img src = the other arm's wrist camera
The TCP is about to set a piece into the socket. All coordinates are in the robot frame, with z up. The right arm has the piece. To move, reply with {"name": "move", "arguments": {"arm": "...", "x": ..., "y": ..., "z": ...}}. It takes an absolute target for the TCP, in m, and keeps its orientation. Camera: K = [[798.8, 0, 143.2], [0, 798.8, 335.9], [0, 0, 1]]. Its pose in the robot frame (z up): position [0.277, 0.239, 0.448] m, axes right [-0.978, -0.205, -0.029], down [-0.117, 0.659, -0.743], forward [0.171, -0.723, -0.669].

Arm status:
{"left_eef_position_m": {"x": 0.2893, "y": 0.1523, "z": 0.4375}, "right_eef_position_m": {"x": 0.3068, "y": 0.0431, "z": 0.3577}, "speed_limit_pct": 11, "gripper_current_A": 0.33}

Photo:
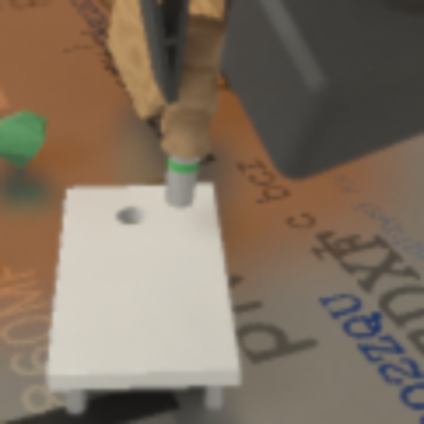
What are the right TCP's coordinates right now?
{"x": 0.3068, "y": 0.0431, "z": 0.3577}
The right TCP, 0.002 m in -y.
{"name": "move", "arguments": {"arm": "right", "x": 0.3068, "y": 0.0411, "z": 0.3577}}
